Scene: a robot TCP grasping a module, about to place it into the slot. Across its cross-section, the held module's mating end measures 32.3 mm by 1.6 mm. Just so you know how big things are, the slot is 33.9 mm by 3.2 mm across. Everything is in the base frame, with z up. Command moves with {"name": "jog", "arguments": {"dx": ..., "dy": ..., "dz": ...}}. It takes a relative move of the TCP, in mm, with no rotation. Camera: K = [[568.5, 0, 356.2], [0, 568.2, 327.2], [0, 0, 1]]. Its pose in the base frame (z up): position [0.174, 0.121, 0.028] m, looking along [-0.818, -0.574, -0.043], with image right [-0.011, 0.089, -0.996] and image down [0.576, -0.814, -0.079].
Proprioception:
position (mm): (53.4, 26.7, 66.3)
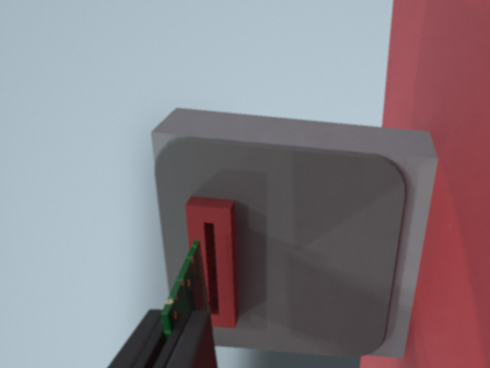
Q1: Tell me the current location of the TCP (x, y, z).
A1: (53.4, 26.7, 66.3)

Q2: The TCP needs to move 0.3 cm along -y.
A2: {"name": "jog", "arguments": {"dx": 0.0, "dy": -3.0, "dz": 0.0}}

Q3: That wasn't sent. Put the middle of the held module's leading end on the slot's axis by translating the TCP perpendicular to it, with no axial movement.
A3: {"name": "jog", "arguments": {"dx": 0.0, "dy": -0.2, "dz": -0.1}}
